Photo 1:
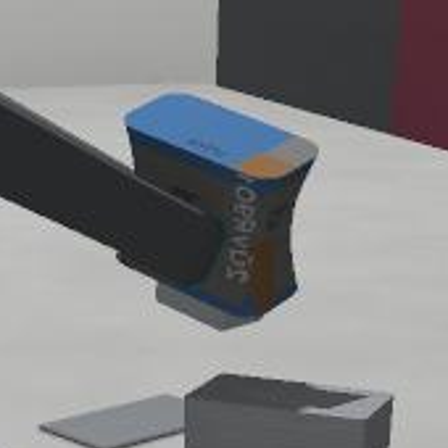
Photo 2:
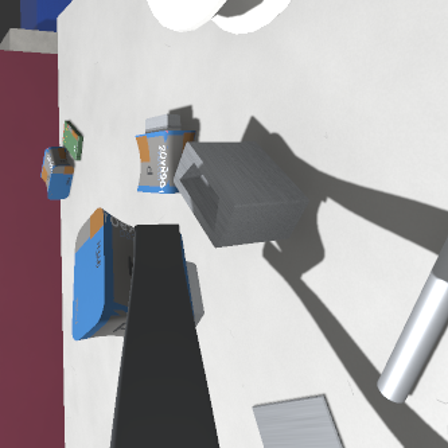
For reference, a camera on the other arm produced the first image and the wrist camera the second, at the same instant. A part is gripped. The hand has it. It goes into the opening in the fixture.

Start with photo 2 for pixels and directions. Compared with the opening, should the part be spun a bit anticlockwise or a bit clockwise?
anticlockwise

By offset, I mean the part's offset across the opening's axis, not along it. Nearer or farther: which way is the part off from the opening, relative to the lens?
Nearer

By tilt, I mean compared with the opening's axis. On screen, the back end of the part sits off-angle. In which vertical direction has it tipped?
Up

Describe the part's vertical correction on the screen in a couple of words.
Move it up
